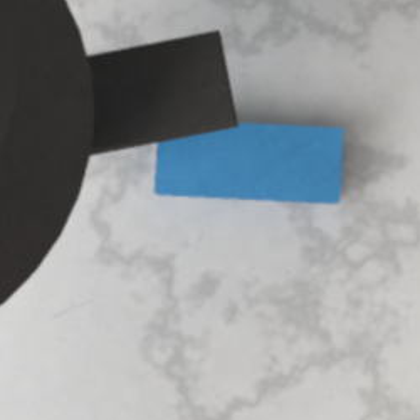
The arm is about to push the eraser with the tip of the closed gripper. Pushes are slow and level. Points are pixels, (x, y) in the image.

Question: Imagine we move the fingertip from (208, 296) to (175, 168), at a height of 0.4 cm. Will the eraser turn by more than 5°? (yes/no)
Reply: yes
